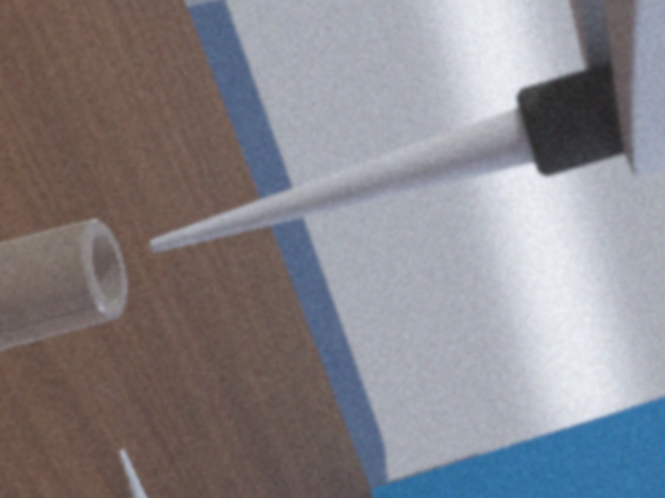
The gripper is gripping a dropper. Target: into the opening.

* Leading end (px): (153, 245)
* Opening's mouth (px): (107, 267)
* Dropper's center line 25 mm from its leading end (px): (341, 190)
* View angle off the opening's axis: 71°
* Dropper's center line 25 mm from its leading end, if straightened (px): (344, 195)
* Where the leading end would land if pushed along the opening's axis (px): (98, 260)

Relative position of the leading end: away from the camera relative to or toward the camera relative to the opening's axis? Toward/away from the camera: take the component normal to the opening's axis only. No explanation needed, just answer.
Toward

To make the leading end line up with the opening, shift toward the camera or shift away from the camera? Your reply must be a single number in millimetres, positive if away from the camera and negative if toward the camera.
2

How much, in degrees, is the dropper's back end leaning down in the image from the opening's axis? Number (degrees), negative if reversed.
-2

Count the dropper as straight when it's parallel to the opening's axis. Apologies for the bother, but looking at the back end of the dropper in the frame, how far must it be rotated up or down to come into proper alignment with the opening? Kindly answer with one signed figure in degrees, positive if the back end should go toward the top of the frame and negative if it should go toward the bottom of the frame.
-2°

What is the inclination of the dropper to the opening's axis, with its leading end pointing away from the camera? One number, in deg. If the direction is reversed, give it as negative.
3
